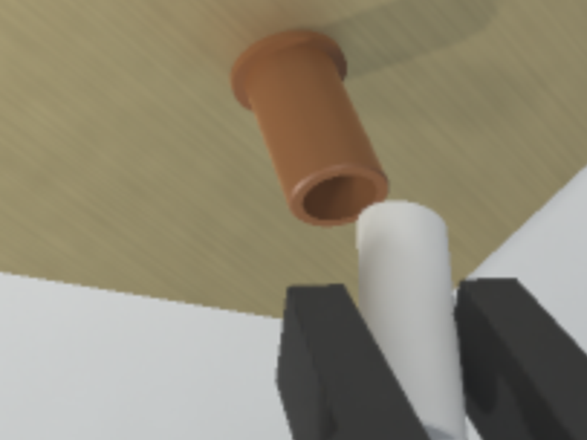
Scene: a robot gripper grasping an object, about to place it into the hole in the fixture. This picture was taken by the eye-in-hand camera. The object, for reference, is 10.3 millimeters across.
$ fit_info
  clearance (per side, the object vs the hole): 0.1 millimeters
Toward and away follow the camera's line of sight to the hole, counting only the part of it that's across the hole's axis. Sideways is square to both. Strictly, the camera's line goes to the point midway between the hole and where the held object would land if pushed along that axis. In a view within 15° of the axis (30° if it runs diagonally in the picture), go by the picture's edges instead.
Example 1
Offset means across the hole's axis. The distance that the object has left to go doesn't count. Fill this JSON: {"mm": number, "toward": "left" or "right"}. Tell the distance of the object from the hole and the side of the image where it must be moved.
{"mm": 5.8, "toward": "left"}
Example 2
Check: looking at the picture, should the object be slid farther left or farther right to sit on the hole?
Farther left
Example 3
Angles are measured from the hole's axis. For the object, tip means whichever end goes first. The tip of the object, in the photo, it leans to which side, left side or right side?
right
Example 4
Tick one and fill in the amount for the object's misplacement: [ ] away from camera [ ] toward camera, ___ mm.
Toward camera, 11.8 mm
